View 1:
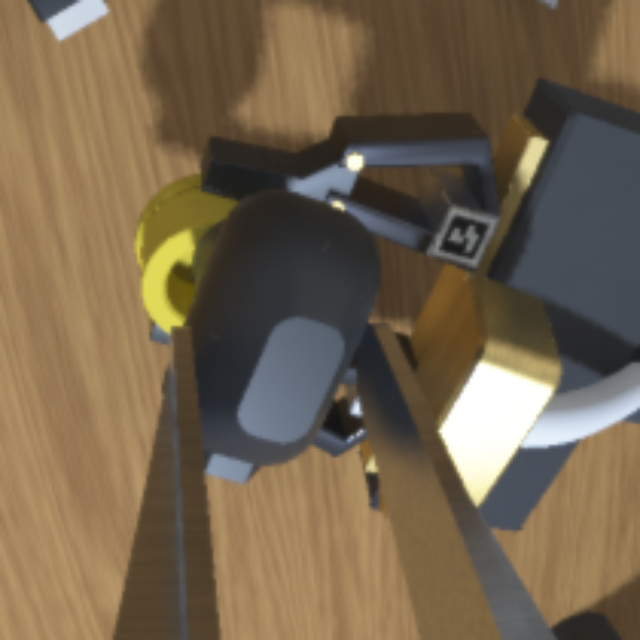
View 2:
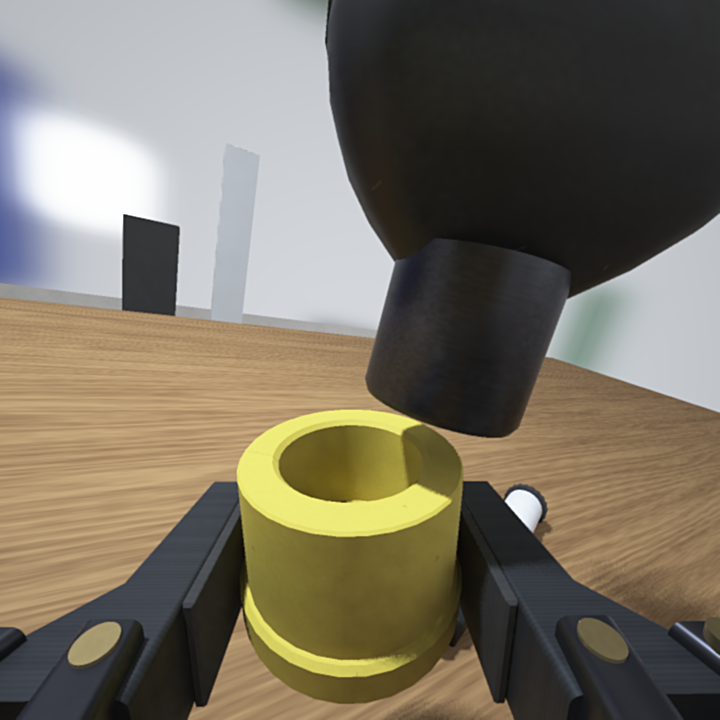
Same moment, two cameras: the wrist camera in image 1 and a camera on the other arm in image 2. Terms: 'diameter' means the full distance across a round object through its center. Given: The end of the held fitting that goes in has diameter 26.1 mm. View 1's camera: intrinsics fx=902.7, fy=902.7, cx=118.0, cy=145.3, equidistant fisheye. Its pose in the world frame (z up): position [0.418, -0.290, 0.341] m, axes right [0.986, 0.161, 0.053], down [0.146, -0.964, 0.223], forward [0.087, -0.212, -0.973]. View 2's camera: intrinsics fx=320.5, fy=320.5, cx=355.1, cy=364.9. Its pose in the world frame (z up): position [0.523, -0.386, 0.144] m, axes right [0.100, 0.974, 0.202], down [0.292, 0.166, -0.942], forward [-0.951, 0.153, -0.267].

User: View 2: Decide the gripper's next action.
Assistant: Tilt the held fitting's back end 13.3 degrees left and 5.0 degrees closer to the camera, pivoting on its leading end. Shift the held fitting 15 mm left. Then guide it straight in.
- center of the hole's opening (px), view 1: (214, 287)
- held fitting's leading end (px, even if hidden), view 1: (241, 263)
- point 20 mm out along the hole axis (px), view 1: (220, 329)
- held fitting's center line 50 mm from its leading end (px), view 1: (271, 335)
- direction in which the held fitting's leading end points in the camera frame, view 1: [0.00, -0.17, 0.99]
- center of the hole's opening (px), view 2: (350, 451)
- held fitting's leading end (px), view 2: (436, 403)
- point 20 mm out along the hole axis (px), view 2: (350, 345)
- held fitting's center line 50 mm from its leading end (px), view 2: (537, 77)
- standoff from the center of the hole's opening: 10 mm
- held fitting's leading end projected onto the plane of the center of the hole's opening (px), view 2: (432, 455)
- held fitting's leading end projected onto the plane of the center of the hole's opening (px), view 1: (237, 244)

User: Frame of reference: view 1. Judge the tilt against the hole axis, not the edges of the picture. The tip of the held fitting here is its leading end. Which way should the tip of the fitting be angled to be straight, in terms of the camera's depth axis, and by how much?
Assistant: Toward the camera, 13.8°
